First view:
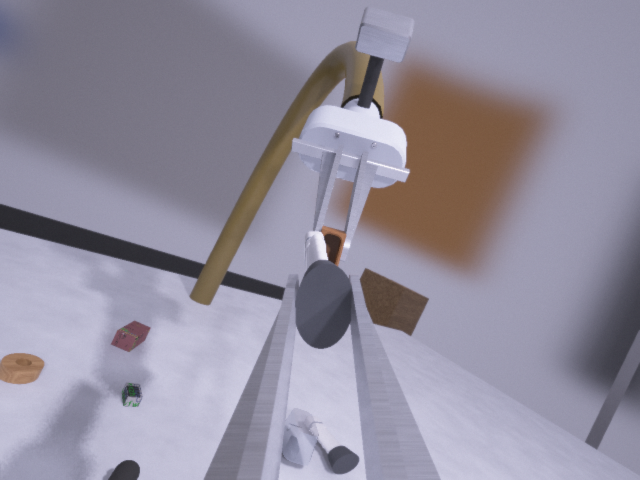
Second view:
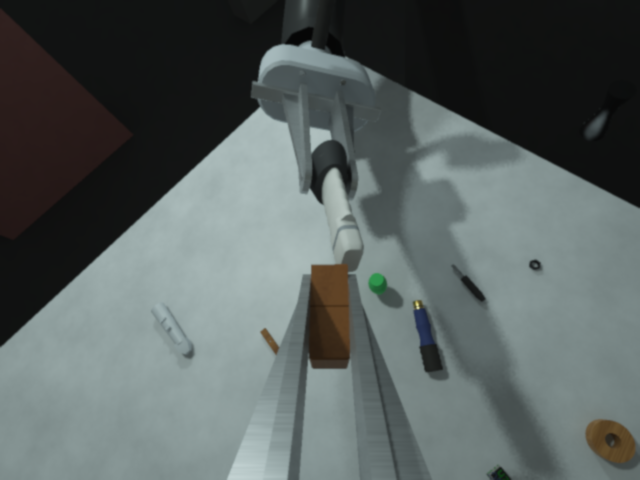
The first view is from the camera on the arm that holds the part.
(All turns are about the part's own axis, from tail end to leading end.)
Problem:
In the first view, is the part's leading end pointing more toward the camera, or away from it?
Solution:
Away
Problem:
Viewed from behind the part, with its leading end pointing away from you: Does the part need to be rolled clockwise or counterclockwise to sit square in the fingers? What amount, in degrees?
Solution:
Counterclockwise, 4°
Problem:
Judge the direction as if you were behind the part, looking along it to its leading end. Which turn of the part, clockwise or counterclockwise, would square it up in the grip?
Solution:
Counterclockwise
